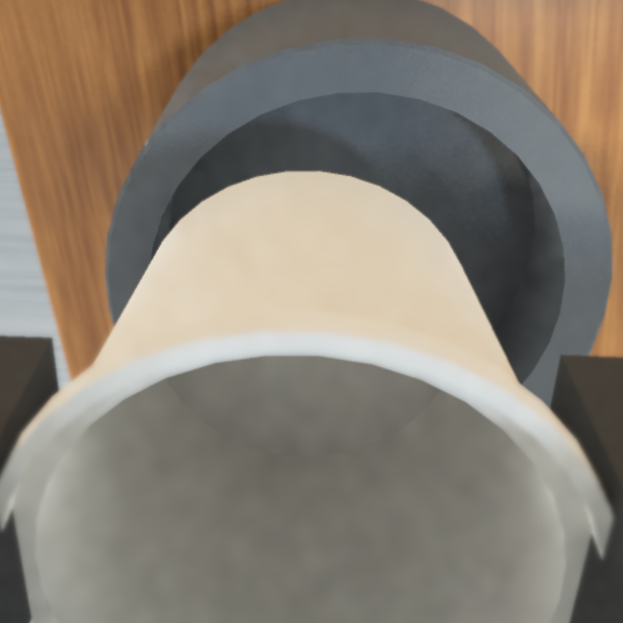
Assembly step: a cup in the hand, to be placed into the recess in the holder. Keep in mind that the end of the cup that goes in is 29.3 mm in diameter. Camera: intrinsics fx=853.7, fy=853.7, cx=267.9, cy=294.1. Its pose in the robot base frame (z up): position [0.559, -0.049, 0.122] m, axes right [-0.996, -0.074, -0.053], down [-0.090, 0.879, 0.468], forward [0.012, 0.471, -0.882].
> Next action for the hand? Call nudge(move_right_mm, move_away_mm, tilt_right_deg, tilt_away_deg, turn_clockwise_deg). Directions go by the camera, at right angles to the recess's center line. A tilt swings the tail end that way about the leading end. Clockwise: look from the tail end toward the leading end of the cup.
nudge(4.6, 0.1, 0, 0, 0)

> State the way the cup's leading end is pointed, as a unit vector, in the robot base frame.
[0.00, 0.00, -1.00]

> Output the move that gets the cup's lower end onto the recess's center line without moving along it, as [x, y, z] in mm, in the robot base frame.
[-4.6, -0.5, 0.0]

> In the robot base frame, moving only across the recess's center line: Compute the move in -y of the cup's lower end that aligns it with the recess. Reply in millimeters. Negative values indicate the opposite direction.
0

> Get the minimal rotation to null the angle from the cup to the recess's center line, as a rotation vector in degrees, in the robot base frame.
[0, 0, 0]

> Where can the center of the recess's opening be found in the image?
(353, 296)

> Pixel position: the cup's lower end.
(304, 327)

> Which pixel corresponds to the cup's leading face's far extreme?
(309, 457)

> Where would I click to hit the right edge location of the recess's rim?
(563, 292)

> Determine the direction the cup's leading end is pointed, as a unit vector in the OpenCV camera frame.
[0.05, -0.47, 0.88]

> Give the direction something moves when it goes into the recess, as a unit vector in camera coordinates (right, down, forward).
[0.05, -0.47, 0.88]

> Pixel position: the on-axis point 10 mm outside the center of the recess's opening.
(358, 352)

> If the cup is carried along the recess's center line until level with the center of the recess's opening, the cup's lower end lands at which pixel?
(305, 296)
